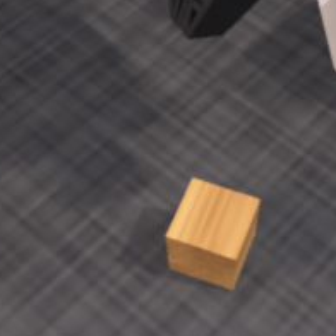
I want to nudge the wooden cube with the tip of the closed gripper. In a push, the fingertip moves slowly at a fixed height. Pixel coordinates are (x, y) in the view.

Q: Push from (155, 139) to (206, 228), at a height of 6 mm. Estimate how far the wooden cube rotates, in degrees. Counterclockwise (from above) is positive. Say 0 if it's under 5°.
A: 0

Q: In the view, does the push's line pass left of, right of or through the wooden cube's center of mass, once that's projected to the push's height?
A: Through it

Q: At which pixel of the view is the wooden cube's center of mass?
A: (213, 235)

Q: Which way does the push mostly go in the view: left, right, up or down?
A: down
